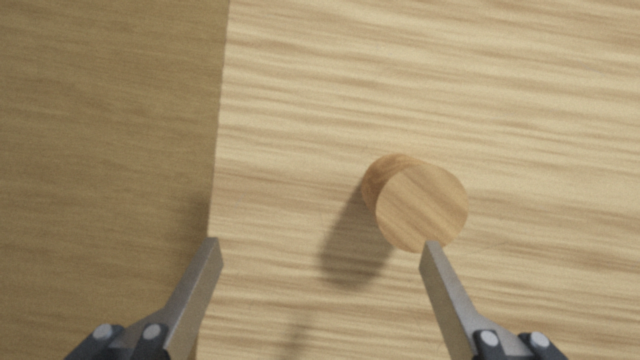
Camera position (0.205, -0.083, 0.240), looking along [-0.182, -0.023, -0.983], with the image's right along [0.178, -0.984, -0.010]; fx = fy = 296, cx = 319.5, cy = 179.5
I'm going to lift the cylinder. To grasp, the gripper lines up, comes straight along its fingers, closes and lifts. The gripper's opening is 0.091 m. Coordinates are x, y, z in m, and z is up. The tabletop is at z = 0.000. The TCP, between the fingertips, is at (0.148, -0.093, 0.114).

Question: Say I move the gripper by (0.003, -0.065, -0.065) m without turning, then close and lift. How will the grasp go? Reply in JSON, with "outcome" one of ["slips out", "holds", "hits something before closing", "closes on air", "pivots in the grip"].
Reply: {"outcome": "holds"}
